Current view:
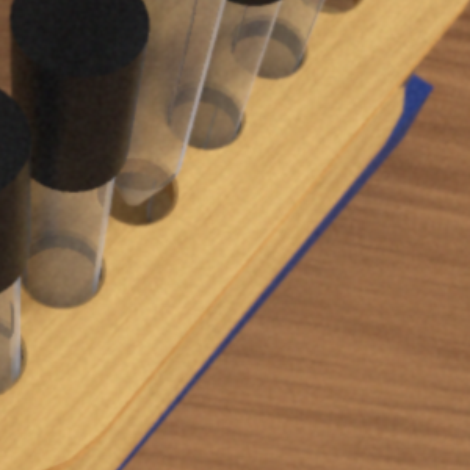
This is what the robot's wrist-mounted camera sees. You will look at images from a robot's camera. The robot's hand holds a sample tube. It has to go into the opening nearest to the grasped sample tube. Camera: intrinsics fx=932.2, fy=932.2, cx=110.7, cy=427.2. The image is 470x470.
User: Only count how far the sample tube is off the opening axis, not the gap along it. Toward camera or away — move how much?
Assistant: 4 mm away from the camera.

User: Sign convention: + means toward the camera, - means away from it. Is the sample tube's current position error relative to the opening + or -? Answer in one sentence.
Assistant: The error is +.
